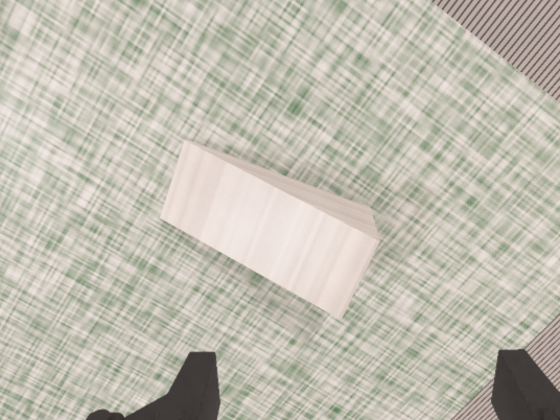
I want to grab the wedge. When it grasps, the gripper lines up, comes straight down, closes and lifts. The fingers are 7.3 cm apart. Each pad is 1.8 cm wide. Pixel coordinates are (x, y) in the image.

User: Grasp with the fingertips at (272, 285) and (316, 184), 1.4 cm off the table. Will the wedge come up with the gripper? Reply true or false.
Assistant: true
